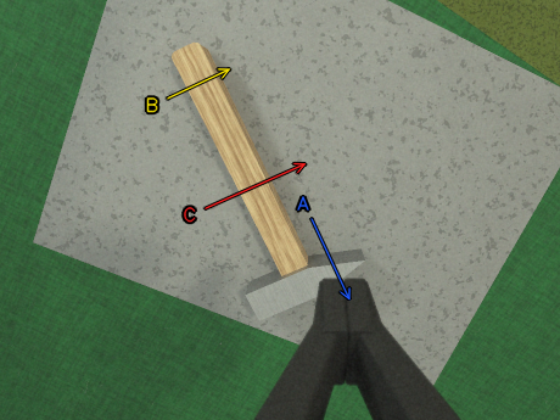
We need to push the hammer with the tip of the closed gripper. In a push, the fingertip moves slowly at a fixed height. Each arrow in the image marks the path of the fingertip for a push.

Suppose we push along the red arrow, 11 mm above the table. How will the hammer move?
It slides, and turns clockwise by about 40° (seen from above).
